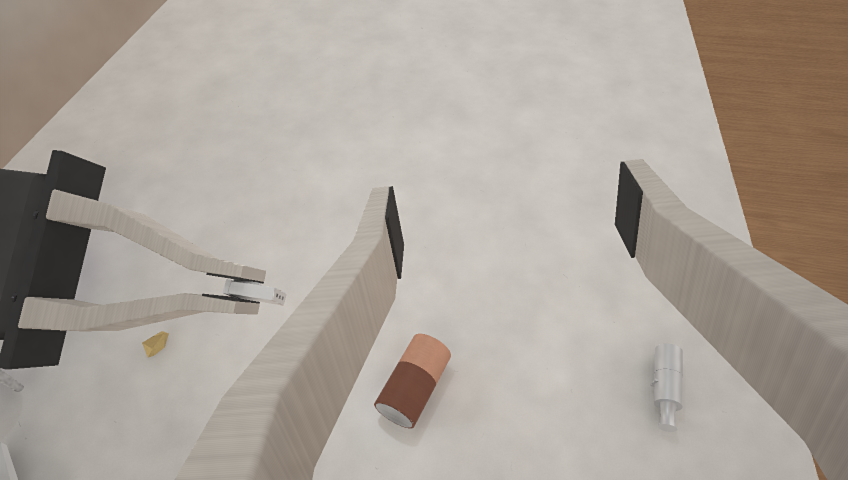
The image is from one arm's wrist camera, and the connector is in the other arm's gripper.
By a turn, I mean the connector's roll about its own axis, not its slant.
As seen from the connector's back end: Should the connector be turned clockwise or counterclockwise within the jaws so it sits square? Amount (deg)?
9° clockwise
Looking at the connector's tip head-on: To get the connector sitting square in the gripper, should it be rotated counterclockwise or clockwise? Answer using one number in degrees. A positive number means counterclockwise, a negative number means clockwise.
9
